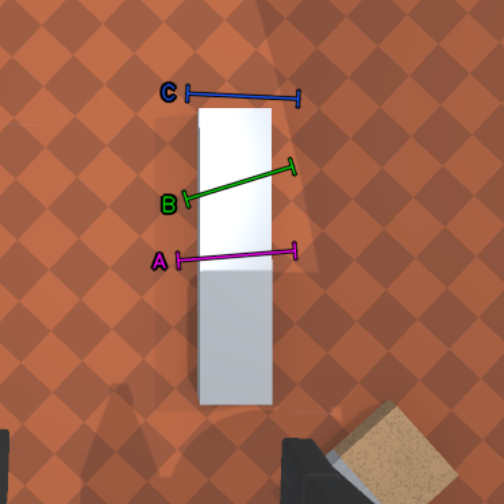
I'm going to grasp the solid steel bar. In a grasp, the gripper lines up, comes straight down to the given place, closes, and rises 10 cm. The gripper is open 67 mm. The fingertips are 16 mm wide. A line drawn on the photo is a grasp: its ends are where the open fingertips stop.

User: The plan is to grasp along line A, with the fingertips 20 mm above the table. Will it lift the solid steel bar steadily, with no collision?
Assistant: No
